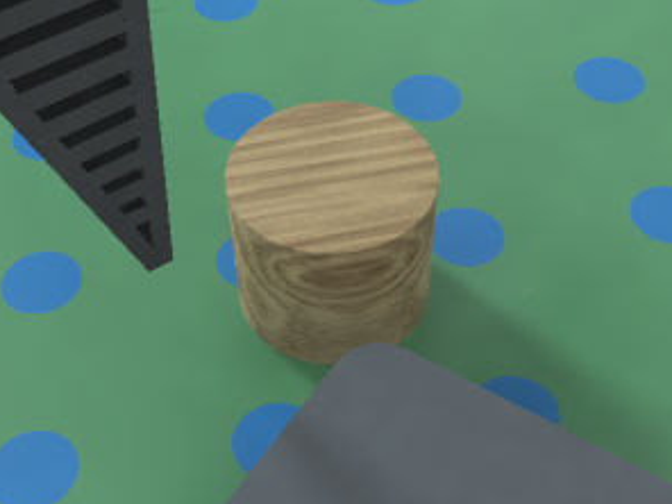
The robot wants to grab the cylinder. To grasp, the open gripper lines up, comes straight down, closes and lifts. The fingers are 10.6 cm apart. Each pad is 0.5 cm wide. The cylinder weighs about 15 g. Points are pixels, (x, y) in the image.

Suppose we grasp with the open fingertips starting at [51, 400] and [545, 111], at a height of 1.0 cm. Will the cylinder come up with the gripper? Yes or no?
Yes
